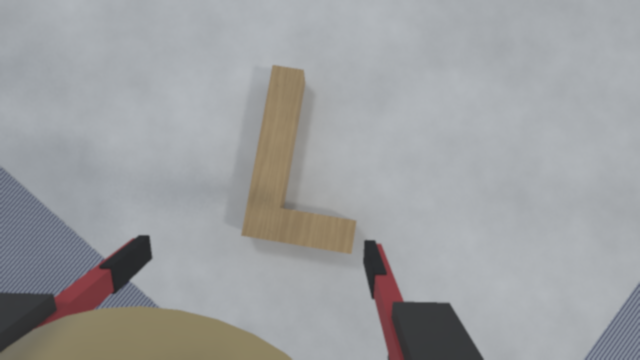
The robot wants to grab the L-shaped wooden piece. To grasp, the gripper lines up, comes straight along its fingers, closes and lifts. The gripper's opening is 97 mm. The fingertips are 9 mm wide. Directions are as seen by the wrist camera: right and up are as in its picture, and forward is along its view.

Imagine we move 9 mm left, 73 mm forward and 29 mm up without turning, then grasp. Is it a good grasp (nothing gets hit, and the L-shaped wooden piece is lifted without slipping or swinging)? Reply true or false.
false

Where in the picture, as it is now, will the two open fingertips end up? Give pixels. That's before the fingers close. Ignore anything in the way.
(194, 182) and (336, 185)

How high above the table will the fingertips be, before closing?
34 mm
